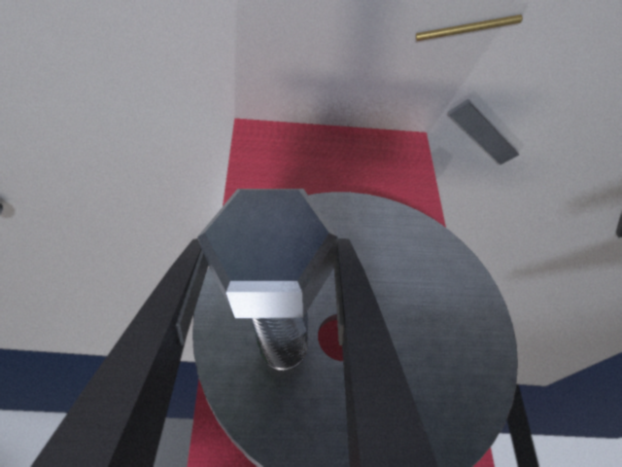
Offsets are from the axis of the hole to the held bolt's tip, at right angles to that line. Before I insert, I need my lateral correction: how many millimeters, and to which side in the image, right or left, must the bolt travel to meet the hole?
22.4 mm, right
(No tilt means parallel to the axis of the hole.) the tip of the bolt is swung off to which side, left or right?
right
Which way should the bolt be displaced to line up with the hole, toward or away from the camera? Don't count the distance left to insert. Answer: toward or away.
away
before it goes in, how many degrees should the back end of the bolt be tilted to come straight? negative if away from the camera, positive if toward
-2.9°
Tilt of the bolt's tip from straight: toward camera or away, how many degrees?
Away, 2.9°
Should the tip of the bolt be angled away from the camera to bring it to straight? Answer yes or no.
no
